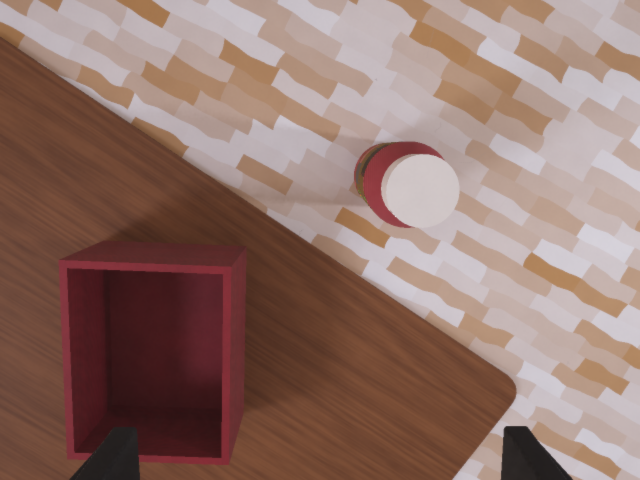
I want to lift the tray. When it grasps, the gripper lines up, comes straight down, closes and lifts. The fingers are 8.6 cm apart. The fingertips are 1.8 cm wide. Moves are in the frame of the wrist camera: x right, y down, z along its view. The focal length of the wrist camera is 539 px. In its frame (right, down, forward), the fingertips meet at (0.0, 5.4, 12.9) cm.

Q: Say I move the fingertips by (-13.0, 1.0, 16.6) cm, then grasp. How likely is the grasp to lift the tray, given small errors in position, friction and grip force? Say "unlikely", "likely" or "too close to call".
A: likely
